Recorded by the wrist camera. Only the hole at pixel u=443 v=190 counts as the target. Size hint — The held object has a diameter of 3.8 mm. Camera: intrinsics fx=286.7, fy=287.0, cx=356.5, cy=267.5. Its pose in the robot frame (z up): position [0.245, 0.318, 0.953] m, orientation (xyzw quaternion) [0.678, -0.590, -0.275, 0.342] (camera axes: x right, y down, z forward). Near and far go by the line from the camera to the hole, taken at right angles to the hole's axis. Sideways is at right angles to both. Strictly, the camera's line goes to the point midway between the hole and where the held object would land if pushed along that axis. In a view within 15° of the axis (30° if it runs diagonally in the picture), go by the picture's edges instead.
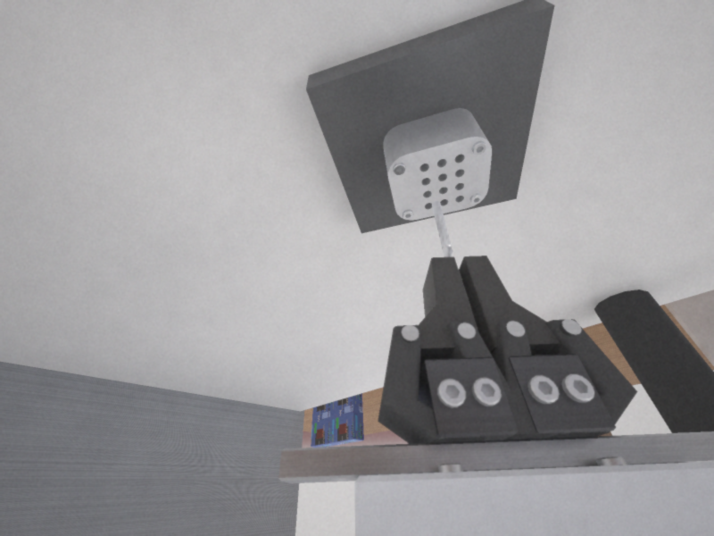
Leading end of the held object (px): (435, 203)
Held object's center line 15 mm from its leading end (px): (441, 227)
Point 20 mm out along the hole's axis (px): (453, 219)
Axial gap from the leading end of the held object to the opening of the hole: 9 mm
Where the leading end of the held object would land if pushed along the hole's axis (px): (432, 191)
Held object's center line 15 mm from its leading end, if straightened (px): (443, 227)
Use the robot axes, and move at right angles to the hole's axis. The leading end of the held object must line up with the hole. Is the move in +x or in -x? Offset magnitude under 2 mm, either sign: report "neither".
neither
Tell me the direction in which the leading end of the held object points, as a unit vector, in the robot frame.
[0.01, -0.04, -1.00]
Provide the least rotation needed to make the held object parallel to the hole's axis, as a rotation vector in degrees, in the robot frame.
[2, 0, 0]
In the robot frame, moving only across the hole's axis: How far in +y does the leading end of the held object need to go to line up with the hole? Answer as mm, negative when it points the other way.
-5
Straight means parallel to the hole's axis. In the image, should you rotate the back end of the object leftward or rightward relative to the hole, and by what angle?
Rightward, 2°
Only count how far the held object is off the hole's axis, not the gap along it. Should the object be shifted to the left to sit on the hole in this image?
No
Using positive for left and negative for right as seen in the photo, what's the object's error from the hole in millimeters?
+5 mm
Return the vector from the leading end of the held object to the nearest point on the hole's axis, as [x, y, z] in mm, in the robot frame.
[1.1, -5.2, 0.0]
